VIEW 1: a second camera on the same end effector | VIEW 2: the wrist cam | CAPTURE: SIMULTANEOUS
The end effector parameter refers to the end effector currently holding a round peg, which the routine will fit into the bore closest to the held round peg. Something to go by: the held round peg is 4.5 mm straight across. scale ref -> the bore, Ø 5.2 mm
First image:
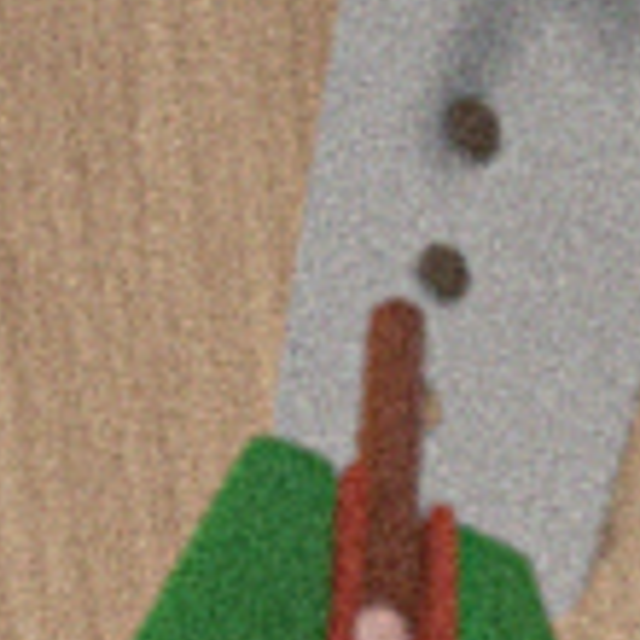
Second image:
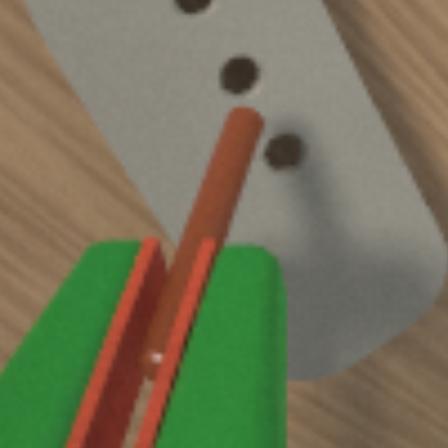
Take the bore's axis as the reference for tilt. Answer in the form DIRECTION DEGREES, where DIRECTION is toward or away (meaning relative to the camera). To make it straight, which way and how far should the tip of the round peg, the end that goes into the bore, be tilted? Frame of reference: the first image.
toward 26

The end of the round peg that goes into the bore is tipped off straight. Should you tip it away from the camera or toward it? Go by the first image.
toward

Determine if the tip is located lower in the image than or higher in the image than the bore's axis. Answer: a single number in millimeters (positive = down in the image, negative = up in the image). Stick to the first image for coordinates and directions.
1.7

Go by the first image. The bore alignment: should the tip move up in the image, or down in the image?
Up

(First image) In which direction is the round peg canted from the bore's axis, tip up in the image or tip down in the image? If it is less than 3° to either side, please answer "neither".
Up

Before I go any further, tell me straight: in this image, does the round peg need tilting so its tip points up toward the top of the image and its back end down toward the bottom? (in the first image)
No

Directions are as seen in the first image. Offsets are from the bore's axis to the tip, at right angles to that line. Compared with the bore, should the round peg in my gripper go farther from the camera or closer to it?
It should go farther from the camera.

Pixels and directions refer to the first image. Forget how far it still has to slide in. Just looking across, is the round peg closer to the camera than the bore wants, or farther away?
closer

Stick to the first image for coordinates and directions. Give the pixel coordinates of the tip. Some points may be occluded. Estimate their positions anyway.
(397, 320)

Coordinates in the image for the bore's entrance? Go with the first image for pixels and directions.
(439, 273)

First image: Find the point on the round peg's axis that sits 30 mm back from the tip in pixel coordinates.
(383, 546)

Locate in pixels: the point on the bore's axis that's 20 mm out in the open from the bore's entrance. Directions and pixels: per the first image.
(282, 356)

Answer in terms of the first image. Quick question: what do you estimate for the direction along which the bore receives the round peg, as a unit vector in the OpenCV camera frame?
[0.52, -0.42, 0.74]

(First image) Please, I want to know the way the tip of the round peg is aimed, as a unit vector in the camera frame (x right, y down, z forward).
[-0.03, -0.57, 0.82]

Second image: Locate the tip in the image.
(246, 118)

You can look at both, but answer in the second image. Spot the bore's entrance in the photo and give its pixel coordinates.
(241, 78)

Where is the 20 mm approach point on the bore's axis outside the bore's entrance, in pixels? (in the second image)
(290, 133)

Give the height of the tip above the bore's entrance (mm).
9.8 mm

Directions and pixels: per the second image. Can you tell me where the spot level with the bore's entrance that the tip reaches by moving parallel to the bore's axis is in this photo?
(225, 92)

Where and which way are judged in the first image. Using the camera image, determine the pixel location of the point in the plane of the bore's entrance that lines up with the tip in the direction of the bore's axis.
(469, 281)
